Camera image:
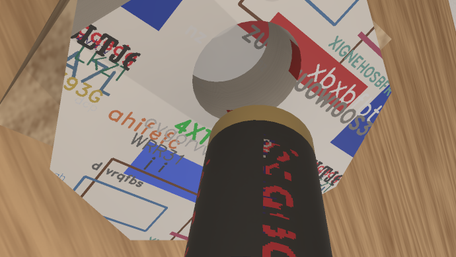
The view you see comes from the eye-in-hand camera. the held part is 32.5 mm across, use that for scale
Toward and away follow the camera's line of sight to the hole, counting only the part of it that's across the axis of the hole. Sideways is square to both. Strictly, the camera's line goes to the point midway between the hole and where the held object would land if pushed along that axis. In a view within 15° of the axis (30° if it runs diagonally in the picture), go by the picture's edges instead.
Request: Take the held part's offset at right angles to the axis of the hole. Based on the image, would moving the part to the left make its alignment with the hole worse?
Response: Yes
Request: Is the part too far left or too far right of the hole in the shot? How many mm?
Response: Left, 9 mm
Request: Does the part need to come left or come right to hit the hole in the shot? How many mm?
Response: Right, 9 mm
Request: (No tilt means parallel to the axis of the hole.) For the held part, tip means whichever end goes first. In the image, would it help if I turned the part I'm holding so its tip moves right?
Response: No
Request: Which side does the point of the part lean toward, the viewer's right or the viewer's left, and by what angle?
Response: The viewer's right, 19°
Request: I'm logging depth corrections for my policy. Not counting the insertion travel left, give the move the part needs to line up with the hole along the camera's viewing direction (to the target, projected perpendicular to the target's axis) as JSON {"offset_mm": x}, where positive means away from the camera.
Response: {"offset_mm": -14}
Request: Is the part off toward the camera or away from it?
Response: away
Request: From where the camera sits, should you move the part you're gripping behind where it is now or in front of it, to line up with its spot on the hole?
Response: In front
